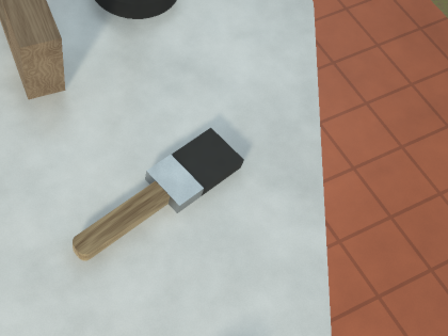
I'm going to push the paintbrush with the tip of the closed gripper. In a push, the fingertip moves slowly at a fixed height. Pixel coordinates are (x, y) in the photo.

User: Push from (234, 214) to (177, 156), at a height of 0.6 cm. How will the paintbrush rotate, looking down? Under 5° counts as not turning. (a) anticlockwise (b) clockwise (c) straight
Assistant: a
